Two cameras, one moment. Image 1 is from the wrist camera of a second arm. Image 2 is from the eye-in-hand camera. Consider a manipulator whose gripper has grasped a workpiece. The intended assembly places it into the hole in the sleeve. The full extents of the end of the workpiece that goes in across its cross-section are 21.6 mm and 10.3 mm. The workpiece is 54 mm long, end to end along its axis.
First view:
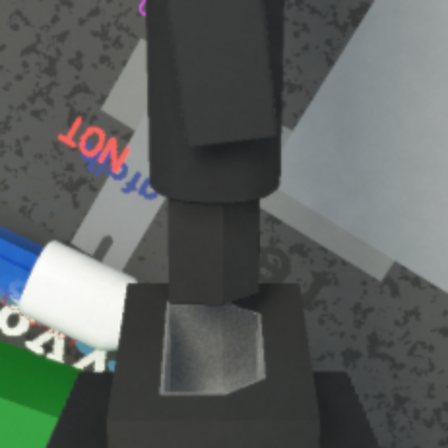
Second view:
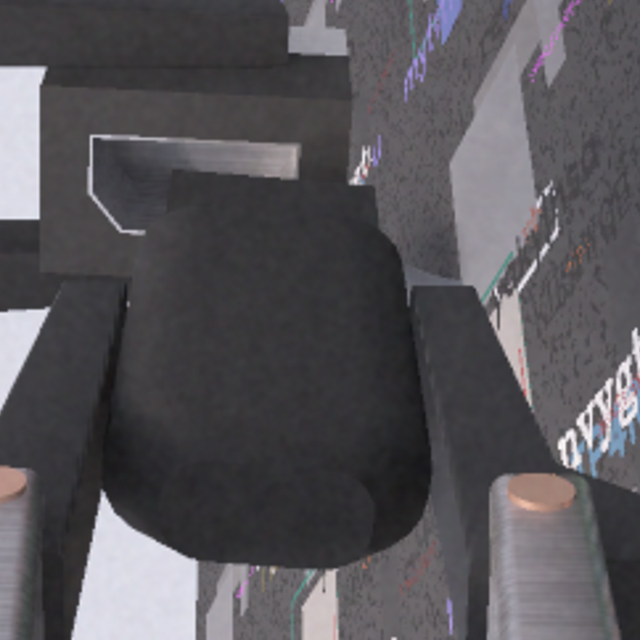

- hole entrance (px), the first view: [213, 344]
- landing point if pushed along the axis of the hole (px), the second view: [269, 195]

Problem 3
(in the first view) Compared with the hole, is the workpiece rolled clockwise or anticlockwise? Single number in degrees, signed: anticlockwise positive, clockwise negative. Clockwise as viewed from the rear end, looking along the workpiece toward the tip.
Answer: -2
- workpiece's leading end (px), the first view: [216, 266]

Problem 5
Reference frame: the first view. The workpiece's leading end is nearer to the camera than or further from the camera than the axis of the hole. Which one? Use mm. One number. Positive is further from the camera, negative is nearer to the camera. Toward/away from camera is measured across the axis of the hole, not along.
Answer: +8.5

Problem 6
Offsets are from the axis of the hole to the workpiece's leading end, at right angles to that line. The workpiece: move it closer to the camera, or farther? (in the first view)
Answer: Closer
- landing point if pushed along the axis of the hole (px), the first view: [216, 312]
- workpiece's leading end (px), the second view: [269, 219]
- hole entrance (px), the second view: [193, 188]

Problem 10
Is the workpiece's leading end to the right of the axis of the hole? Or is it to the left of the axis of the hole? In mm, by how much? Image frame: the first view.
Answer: 0.4 mm right
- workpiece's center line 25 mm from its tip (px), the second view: [268, 334]
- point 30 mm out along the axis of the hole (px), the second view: [178, 319]

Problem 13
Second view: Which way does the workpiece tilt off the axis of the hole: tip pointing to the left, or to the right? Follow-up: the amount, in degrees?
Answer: 0°

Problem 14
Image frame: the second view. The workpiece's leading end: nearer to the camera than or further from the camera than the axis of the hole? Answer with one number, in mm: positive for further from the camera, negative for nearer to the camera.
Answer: +0.3
